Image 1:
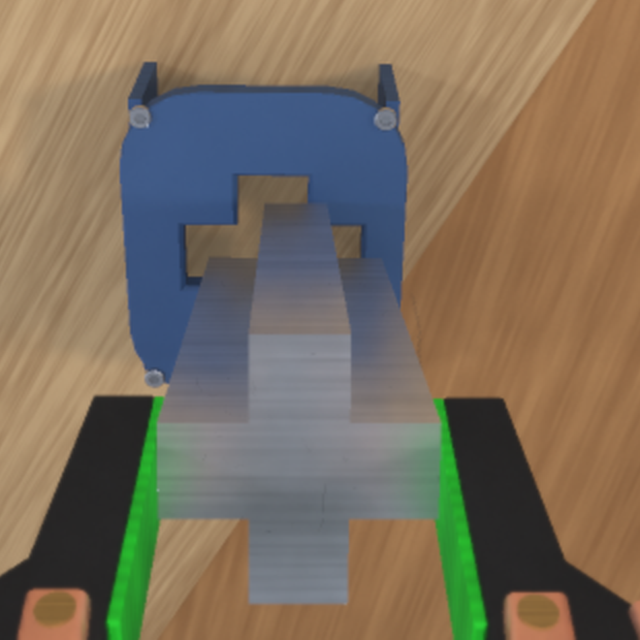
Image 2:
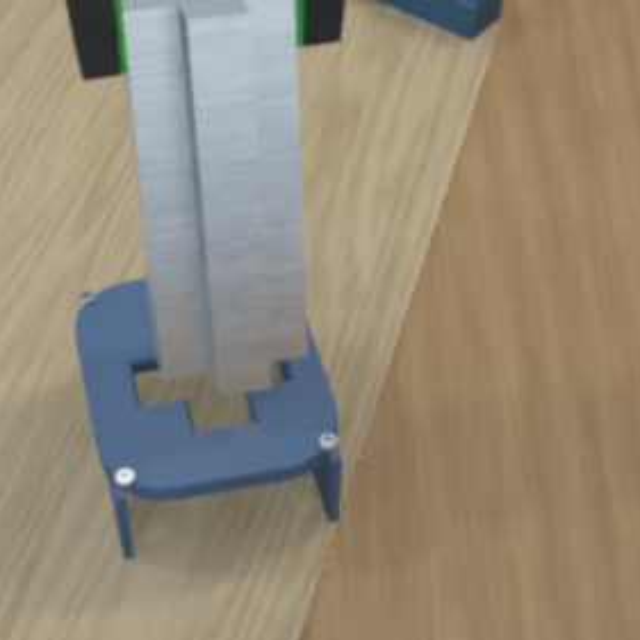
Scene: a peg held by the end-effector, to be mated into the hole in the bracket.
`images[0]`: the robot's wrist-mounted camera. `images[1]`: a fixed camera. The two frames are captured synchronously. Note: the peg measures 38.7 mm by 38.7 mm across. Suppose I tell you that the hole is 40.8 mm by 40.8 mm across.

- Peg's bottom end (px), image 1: (295, 287)
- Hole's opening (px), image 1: (272, 258)
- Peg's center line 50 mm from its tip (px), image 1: (296, 363)
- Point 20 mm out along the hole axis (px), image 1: (270, 304)
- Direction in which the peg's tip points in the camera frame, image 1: [-0.02, -0.13, 0.99]
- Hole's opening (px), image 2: (210, 369)
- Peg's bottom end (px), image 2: (230, 355)
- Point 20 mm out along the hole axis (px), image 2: (207, 316)
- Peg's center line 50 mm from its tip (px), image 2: (217, 176)
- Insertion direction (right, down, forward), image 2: [0.04, 0.60, 0.80]
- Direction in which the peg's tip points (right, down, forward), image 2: [0.08, 0.78, 0.61]
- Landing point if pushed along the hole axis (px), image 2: (231, 375)
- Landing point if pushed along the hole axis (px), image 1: (295, 270)

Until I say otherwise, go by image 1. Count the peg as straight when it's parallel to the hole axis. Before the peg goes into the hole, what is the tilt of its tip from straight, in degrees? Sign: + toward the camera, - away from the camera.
-15°

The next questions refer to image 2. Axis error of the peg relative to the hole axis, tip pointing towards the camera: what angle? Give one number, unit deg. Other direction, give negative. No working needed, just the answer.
15

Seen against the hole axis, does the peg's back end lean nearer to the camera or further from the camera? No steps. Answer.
Further
